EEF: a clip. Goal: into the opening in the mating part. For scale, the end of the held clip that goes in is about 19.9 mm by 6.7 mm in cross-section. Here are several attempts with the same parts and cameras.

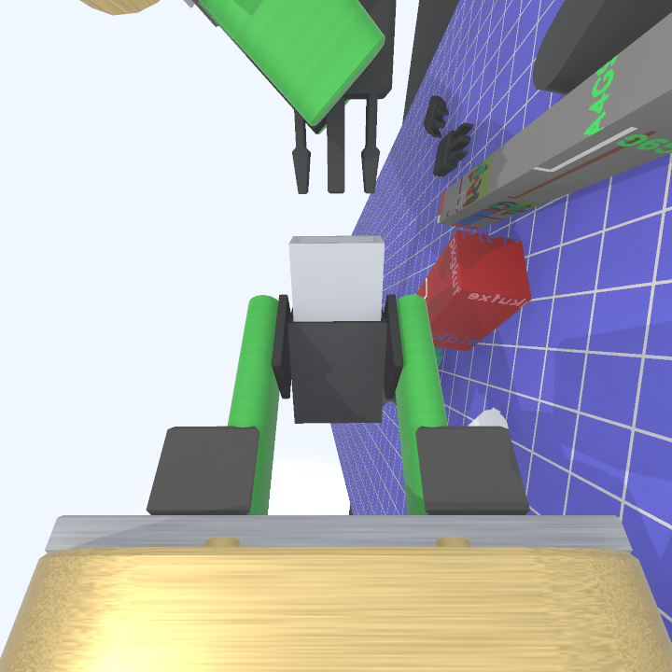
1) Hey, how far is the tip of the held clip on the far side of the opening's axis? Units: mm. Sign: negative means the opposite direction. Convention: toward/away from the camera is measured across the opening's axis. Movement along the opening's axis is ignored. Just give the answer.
0.0
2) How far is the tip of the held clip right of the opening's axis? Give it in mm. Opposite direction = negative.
0.0
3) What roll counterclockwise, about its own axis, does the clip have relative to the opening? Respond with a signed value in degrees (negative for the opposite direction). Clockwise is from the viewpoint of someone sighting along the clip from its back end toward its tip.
0.0
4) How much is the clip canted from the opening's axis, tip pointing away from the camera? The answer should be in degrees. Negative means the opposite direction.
0.0
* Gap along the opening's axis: 11.1 mm

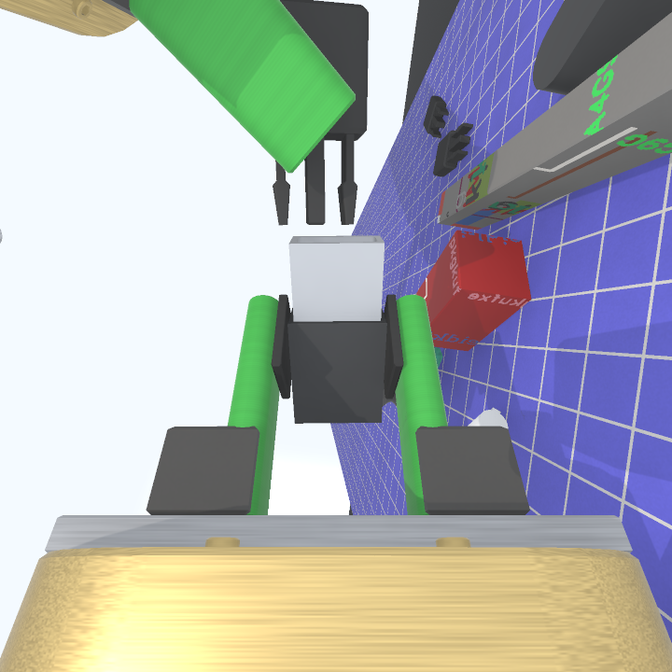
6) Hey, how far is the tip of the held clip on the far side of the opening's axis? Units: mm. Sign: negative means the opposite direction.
-1.5
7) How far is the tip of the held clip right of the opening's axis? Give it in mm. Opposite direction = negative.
-5.2
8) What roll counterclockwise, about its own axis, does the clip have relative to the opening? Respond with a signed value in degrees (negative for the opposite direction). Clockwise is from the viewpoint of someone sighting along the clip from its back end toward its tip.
9.4
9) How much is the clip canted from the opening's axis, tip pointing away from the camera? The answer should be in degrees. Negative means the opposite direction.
-8.4
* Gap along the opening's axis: 3.9 mm

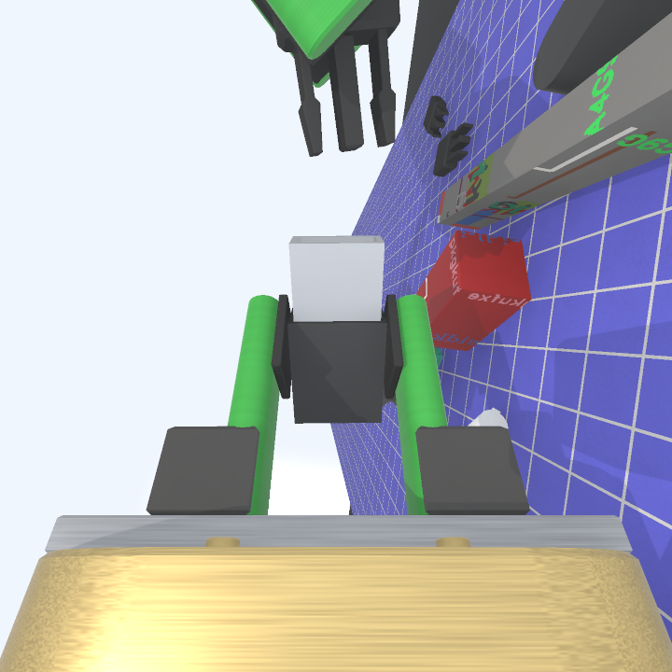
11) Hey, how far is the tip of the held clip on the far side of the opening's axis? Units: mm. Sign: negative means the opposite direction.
-5.3
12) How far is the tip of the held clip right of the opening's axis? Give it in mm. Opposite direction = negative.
3.5
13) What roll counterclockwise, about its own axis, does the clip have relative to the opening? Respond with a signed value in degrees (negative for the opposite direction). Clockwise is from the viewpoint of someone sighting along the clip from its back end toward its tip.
11.9
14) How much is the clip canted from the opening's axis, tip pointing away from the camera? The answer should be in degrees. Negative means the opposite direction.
-3.6
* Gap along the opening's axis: 20.2 mm

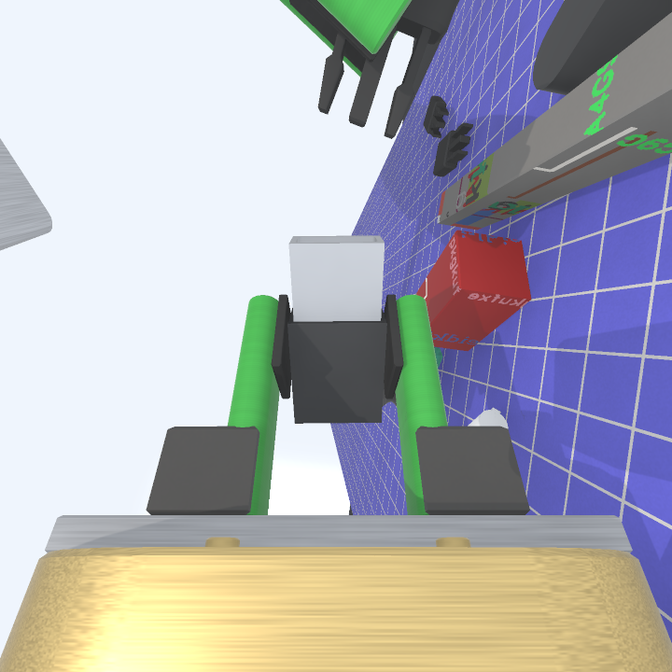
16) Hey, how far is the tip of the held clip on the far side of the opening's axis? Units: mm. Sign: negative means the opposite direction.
0.9
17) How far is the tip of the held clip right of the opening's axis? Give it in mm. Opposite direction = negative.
4.7
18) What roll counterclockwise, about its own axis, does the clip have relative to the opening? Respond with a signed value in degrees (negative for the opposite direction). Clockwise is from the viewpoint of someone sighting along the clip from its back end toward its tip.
-1.9
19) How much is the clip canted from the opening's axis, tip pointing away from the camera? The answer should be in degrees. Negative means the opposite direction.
-1.4
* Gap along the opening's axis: 25.6 mm

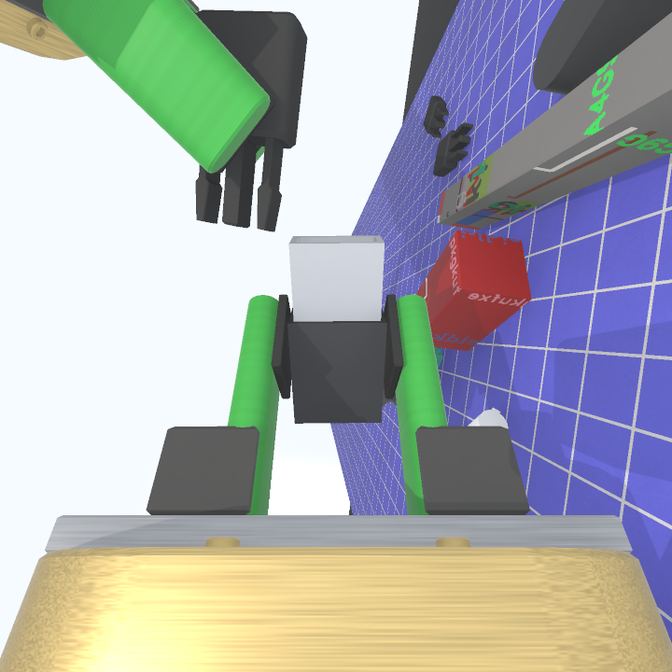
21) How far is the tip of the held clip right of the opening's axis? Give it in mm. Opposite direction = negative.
-24.7
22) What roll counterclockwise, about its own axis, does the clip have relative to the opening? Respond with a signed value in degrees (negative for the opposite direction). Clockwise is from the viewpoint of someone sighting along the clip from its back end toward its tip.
-13.8
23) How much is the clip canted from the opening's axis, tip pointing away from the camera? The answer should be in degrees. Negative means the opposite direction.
-11.4
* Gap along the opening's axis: 3.8 mm

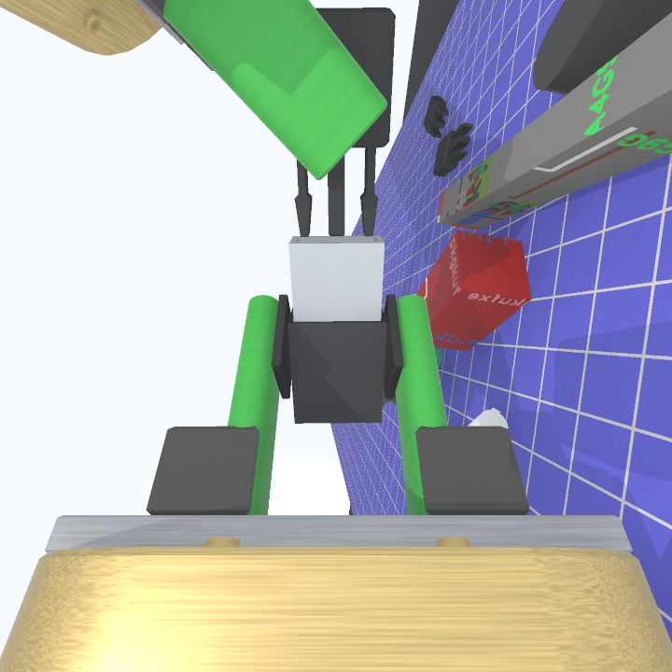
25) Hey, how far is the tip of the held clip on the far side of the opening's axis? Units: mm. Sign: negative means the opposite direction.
0.0
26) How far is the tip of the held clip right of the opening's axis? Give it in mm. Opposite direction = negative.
0.0
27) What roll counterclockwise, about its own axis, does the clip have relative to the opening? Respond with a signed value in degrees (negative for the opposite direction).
0.0
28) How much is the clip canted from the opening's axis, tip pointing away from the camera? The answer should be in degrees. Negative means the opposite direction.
0.0
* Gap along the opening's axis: 1.3 mm

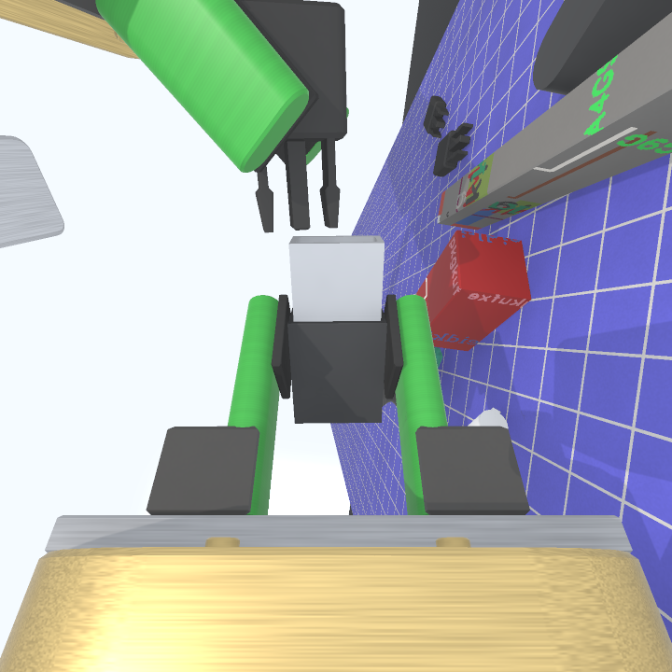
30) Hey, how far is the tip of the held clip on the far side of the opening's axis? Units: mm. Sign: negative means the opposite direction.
-0.4
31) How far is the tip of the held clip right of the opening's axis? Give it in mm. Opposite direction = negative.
-9.1
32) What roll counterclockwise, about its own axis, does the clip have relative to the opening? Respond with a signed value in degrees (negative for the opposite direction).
13.8
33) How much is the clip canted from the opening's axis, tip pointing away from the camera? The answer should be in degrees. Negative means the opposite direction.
-2.1
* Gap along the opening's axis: 2.8 mm
